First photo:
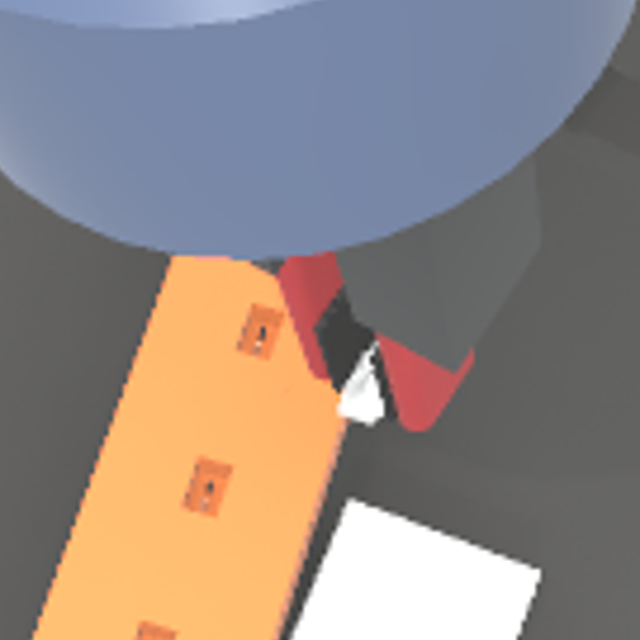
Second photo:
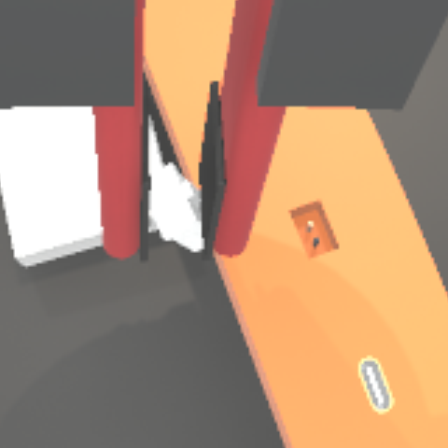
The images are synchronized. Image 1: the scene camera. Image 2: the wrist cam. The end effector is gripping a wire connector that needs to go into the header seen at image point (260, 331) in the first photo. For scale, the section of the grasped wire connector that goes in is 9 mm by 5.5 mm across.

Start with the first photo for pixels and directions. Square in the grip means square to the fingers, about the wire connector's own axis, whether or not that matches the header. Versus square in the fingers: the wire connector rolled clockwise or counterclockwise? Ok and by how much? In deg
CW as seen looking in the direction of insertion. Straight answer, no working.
counterclockwise, 22°

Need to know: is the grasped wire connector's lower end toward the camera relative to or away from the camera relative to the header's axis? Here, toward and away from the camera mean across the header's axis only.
toward

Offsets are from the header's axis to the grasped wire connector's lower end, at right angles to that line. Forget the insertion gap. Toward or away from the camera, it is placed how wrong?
Too much toward the camera

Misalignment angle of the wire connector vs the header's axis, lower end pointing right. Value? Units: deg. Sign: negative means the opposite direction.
-16

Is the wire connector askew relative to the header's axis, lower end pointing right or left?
left

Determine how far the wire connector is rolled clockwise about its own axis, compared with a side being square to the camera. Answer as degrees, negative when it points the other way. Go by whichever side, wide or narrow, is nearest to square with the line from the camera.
-34

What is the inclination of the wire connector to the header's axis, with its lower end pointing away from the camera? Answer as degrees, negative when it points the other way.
+7

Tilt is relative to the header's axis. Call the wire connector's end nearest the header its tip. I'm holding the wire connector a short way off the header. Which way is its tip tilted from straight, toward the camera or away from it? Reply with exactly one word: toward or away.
away

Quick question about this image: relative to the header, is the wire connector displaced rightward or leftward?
It's displaced rightward.

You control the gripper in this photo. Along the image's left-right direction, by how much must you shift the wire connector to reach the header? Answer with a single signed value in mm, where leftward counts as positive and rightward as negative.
+17.1 mm
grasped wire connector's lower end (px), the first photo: (359, 393)
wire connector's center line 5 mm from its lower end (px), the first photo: (370, 384)
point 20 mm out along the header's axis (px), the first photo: (267, 270)
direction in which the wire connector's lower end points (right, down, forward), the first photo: [-0.27, 0.26, 0.93]
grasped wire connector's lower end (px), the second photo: (199, 222)
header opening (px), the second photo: (314, 229)
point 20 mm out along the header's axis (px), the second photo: (324, 192)
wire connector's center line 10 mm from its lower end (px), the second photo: (177, 207)
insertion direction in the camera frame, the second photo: [0.06, 0.18, 0.98]
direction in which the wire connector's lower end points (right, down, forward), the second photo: [0.35, 0.14, 0.92]
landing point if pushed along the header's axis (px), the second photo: (200, 227)
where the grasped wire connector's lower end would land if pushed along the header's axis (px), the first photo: (357, 401)

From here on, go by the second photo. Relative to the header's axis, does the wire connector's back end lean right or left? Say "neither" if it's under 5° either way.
left
